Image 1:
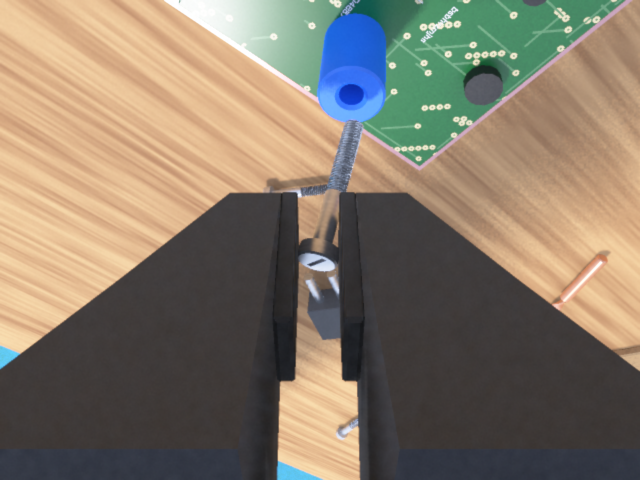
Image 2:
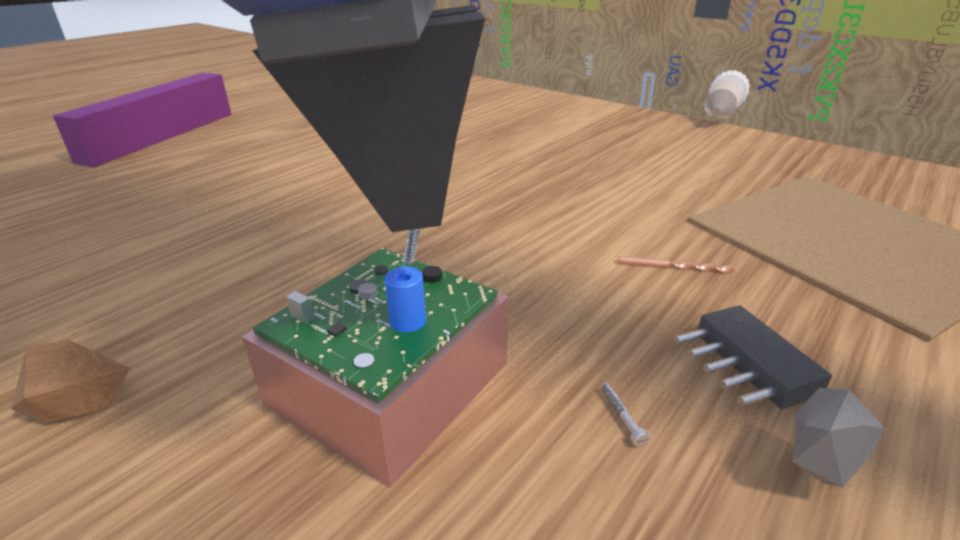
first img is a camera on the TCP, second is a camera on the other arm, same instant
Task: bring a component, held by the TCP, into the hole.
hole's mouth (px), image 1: (351, 96)
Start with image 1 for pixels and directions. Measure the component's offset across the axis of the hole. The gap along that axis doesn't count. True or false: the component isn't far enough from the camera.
False
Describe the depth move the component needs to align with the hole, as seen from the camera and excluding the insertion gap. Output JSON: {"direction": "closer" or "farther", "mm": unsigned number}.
{"direction": "closer", "mm": 2}
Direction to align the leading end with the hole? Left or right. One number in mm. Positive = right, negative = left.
-1
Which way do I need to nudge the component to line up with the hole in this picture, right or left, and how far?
Left, 1 mm
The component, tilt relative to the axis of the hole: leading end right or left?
right
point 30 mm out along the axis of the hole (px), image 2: (393, 177)
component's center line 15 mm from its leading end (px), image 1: (331, 208)
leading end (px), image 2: (408, 260)
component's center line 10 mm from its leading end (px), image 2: (414, 232)
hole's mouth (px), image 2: (403, 276)
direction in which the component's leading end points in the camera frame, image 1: [0.24, -0.86, 0.45]
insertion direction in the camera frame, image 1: [0.08, -0.74, 0.67]
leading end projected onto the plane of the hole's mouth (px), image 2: (409, 274)
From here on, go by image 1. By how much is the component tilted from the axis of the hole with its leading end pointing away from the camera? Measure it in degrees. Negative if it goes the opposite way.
-15
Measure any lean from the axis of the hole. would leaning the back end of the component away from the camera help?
no
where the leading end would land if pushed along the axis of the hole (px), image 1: (355, 106)
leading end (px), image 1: (354, 125)
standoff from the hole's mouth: 5 mm
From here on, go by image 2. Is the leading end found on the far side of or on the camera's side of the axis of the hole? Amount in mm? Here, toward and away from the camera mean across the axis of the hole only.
1 mm to the far side
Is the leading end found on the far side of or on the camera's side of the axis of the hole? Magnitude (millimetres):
1 mm to the far side
